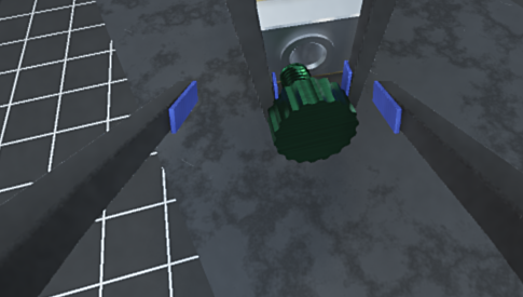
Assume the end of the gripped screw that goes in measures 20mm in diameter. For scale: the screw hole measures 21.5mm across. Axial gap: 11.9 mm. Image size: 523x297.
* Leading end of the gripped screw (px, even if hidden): (294, 74)
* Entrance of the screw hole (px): (308, 56)
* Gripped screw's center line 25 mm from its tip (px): (303, 99)
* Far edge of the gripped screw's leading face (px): (297, 84)
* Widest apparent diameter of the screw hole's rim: 32 px
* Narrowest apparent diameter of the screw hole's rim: 21 px
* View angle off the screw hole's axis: 48°
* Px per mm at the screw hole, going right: 1.5
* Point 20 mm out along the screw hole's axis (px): (314, 79)
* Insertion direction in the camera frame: [-0.17, -0.76, 0.62]
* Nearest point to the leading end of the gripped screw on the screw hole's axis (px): (311, 69)
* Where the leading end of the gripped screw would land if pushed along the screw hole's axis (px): (290, 61)
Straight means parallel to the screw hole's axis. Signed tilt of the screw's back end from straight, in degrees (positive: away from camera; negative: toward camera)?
-10°
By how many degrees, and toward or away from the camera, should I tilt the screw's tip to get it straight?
10 degrees, toward the camera.
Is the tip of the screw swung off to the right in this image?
No.
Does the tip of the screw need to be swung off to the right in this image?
Yes.
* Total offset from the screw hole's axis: 12 mm
